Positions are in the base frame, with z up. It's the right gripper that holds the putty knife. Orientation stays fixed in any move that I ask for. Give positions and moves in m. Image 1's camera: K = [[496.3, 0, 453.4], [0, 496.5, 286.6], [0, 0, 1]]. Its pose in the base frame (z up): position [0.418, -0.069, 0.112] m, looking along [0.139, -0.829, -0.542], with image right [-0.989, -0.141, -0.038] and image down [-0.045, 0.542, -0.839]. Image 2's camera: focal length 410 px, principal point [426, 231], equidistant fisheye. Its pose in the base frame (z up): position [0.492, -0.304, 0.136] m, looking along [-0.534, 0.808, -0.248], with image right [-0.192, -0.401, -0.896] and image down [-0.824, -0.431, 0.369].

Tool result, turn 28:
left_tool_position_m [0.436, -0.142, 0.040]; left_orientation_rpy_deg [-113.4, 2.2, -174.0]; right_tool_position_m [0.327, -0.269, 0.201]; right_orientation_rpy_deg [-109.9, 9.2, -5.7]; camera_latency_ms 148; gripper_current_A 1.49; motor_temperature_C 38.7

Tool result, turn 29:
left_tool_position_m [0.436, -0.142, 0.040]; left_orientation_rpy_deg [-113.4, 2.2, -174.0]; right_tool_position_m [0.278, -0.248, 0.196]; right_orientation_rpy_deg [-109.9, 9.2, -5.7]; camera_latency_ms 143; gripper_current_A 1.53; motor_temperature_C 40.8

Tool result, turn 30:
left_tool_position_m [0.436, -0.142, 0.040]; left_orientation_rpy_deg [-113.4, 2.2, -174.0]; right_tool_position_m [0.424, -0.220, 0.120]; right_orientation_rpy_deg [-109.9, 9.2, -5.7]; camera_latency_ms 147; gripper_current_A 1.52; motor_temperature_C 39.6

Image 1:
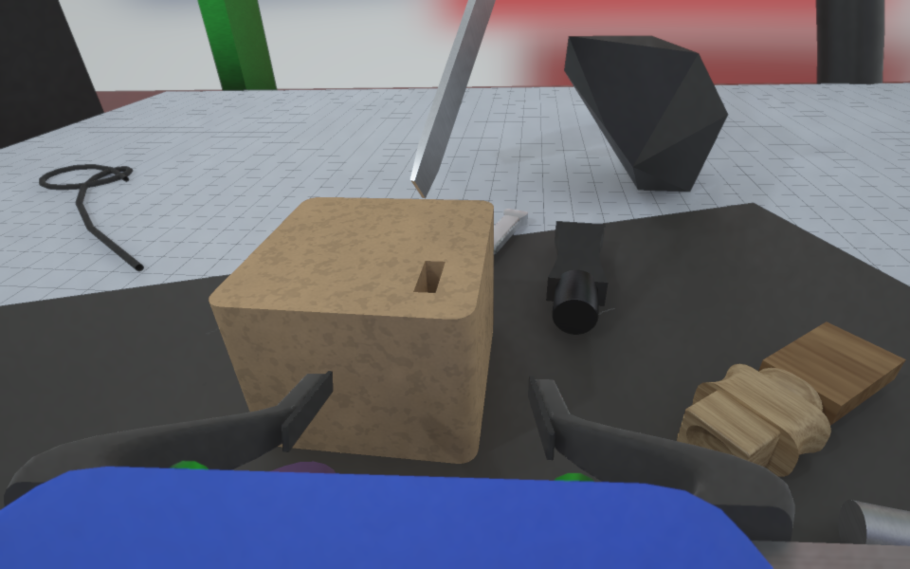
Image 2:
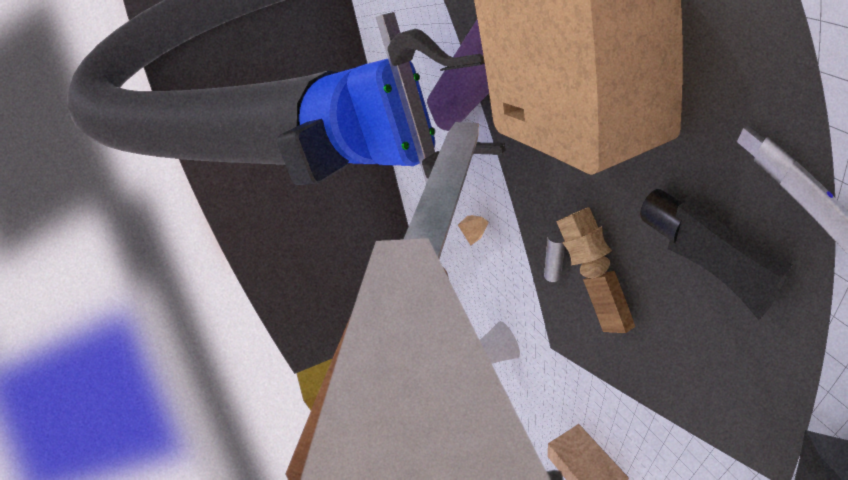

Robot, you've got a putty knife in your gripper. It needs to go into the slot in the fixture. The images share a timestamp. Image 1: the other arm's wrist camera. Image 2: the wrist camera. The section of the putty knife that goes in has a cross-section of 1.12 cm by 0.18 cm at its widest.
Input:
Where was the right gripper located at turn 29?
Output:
[0.278, -0.248, 0.196]

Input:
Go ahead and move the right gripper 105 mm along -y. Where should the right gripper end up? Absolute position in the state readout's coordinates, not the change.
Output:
[0.424, -0.325, 0.120]

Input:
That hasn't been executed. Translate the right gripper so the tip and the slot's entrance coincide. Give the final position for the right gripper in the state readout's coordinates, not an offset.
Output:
[0.423, -0.219, 0.098]

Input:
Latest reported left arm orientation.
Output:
[-113.4, 2.2, -174.0]
